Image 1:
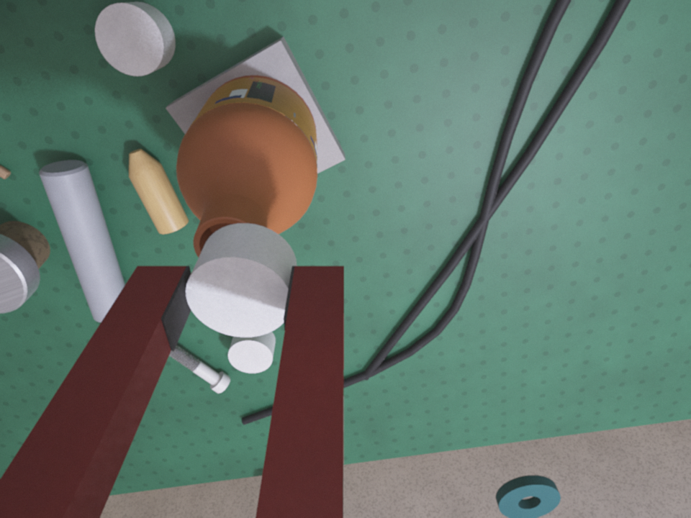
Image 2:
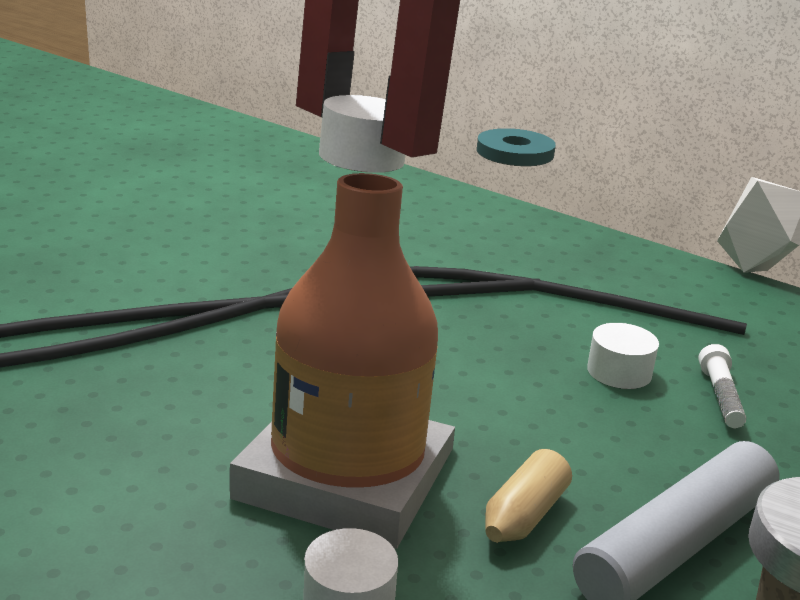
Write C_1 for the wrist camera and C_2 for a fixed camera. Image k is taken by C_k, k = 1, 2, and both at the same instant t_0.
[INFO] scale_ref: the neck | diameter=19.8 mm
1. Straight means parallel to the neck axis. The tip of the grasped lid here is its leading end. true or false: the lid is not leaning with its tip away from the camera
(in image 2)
false
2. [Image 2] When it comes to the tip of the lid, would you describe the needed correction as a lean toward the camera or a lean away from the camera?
Toward
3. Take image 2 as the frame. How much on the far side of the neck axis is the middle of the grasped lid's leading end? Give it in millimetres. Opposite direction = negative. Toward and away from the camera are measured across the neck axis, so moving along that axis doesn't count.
6.0
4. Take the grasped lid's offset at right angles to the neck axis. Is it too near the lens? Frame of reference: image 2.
No
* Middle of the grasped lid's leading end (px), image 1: [250, 262]
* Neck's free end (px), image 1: [228, 247]
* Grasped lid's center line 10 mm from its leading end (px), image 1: [243, 285]
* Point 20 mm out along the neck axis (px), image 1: [216, 292]
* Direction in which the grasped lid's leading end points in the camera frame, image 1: [0.00, -0.58, 0.82]
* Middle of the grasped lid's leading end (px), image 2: [361, 158]
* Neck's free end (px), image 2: [370, 182]
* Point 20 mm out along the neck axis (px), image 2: [375, 116]
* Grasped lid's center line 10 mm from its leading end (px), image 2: [365, 126]
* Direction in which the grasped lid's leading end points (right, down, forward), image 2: [-0.13, 0.90, 0.43]
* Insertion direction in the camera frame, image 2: [-0.09, 0.92, 0.39]
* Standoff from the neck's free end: 5.5 mm
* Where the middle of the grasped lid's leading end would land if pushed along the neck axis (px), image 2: [360, 175]
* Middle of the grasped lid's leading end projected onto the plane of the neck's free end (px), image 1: [252, 251]
